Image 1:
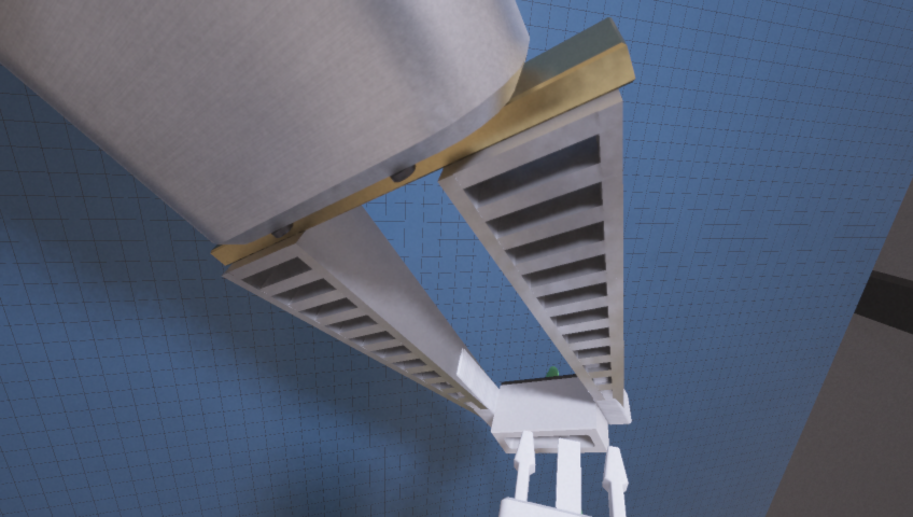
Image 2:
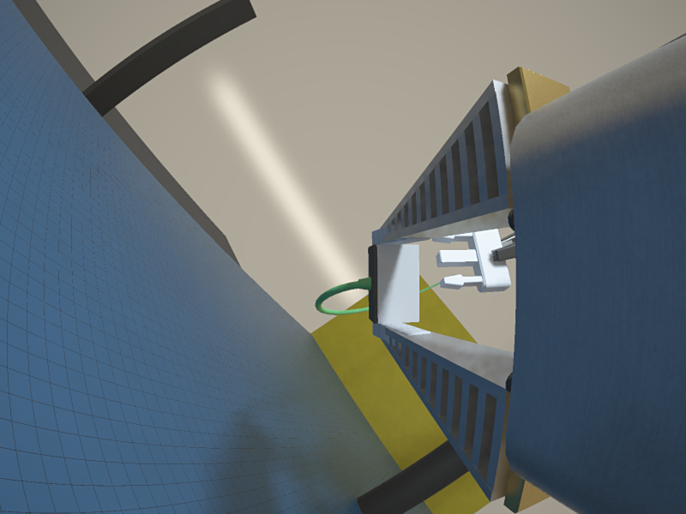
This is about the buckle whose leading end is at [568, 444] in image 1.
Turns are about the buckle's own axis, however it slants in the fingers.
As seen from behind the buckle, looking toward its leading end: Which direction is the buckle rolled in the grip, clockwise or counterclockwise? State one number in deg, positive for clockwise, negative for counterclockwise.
+26.6

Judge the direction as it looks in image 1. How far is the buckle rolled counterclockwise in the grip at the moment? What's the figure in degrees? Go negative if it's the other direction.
-26.6

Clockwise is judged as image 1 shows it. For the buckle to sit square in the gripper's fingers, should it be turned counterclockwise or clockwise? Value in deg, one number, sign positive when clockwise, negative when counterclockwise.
-26.6

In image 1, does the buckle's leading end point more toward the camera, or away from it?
Away
